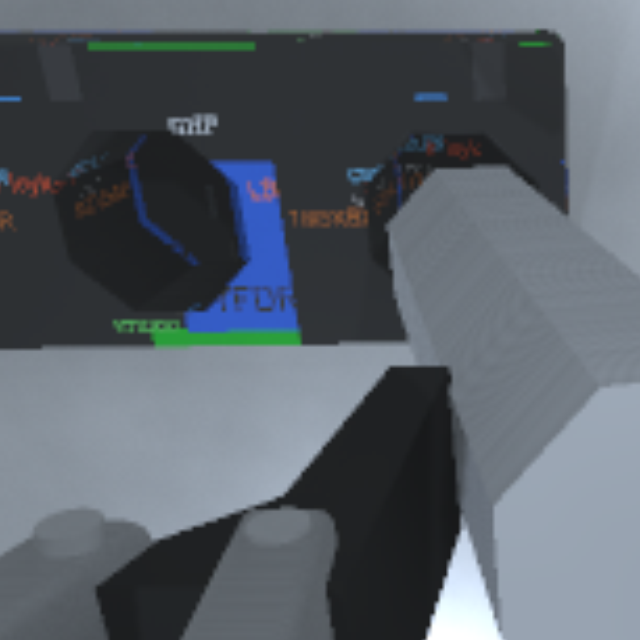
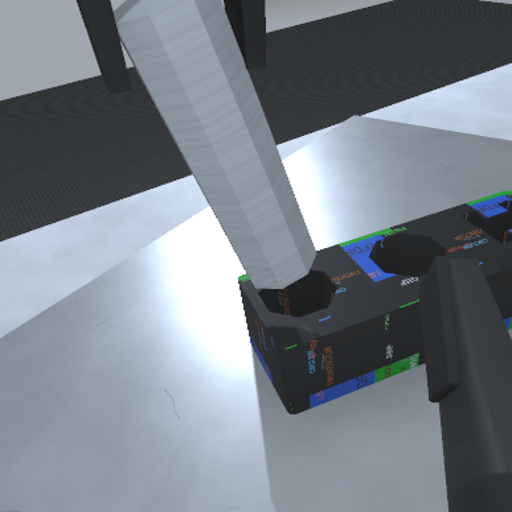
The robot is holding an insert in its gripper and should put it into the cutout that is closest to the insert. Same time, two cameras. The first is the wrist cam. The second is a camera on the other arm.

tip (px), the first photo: (476, 253)
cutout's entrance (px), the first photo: (453, 221)
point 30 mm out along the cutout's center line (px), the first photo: (434, 257)
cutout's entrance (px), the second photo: (298, 290)
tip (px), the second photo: (280, 262)
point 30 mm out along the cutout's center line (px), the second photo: (292, 241)
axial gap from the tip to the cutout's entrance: 18.5 mm
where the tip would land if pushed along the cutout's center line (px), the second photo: (284, 292)
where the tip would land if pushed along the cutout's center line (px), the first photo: (484, 231)
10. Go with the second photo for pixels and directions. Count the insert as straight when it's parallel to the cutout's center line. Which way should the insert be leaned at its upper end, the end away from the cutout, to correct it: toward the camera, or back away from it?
Back away from it
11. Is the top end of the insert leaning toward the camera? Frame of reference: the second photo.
Yes
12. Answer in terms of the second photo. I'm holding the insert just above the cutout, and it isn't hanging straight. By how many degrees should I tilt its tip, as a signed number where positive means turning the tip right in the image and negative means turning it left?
-13°
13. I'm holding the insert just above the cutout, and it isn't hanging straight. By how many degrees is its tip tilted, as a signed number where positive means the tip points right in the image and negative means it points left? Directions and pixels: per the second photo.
13°
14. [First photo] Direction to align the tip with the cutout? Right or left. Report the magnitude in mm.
6.6 mm left
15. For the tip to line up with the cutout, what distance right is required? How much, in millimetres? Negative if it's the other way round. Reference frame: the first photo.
-6.6
